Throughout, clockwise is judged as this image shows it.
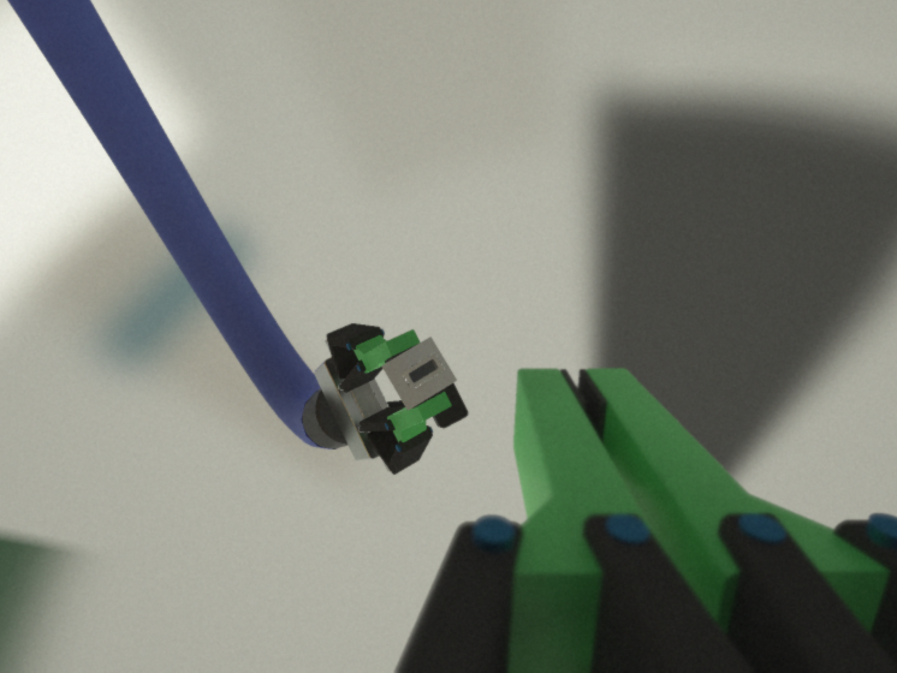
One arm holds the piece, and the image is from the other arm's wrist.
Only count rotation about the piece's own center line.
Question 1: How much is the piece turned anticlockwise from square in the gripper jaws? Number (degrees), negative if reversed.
4
